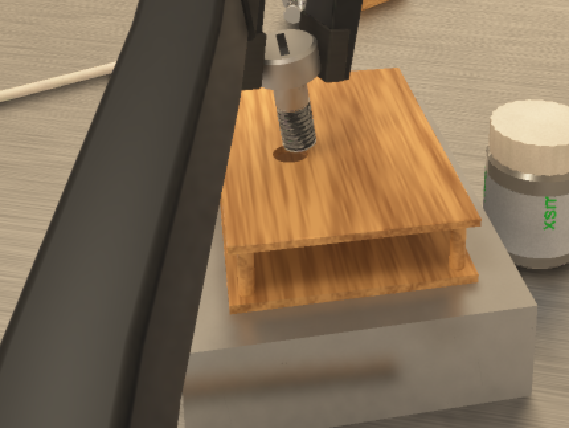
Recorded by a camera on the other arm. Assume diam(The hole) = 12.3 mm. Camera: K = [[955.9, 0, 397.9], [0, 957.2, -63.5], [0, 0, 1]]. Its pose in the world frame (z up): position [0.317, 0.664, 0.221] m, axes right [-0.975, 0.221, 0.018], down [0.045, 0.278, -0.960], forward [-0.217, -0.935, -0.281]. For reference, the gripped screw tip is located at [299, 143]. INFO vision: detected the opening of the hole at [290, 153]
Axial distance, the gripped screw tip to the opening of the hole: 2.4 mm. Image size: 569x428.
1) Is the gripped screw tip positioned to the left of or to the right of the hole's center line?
Right
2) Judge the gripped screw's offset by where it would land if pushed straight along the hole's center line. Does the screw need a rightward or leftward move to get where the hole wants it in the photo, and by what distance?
Leftward, 3.2 mm
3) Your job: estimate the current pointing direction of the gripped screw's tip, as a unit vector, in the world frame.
[-0.15, -0.08, -0.99]
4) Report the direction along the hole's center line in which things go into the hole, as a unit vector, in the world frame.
[0.00, 0.00, -1.00]
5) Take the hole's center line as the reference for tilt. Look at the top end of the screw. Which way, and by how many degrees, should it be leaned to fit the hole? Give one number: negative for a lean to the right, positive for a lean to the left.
-8°
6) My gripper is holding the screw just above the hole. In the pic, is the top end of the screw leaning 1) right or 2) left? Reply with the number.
2
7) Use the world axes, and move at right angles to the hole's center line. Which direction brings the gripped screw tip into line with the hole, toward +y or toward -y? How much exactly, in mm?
1.8 mm +y
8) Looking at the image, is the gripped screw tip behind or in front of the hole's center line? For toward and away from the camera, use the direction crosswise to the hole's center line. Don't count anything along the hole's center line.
Behind
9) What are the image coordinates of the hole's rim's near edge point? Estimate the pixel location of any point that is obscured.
[290, 162]
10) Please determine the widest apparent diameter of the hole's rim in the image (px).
36
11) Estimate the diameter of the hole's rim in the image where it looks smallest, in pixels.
18
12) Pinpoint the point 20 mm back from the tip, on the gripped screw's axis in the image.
[291, 94]
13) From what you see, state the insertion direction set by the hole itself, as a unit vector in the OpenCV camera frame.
[-0.02, 0.96, 0.28]
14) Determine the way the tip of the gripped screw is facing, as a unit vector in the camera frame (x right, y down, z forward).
[0.11, 0.92, 0.38]
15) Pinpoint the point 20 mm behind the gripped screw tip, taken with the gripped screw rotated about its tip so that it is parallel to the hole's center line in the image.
[299, 91]
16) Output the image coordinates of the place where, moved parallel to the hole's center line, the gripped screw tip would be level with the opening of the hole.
[300, 149]
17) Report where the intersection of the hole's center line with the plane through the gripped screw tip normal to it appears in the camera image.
[290, 147]
